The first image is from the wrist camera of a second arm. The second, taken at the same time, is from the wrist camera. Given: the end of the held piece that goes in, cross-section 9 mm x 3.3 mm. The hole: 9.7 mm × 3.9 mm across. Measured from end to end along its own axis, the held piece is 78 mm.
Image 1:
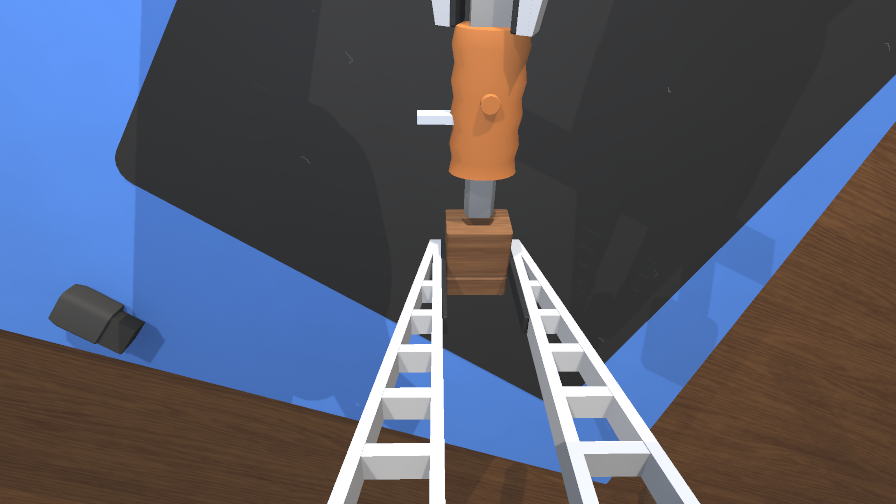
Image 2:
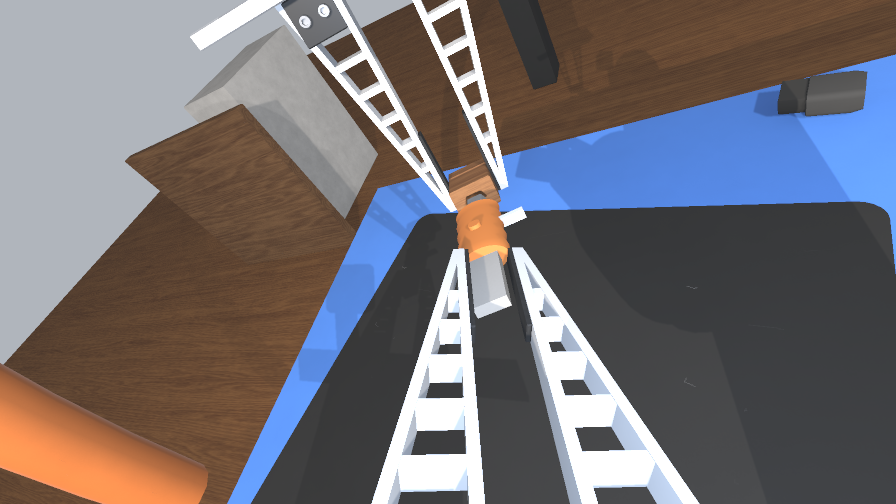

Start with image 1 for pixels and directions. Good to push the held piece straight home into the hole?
Yes. It's lined up and straight, so guide it straight in.
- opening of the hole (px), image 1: [478, 221]
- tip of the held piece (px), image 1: [478, 215]
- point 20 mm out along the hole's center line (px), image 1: [482, 161]
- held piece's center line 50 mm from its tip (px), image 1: [492, 35]
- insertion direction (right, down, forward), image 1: [-0.02, 0.79, 0.62]
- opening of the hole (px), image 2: [475, 197]
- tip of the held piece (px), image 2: [475, 199]
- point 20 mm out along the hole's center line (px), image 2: [478, 217]
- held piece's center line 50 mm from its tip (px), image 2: [484, 257]
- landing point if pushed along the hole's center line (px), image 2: [475, 197]
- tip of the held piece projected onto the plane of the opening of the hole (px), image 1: [478, 221]
